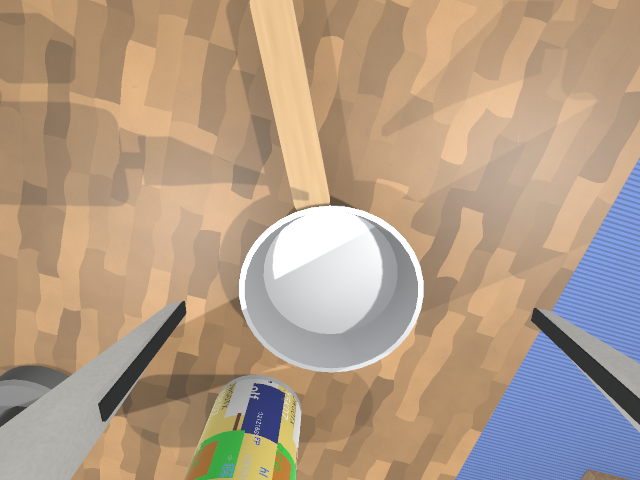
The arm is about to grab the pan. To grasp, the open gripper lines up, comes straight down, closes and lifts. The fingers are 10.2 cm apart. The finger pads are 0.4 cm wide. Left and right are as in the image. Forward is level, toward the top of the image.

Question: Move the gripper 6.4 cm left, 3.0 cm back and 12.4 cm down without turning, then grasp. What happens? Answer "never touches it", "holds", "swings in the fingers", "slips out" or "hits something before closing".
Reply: swings in the fingers
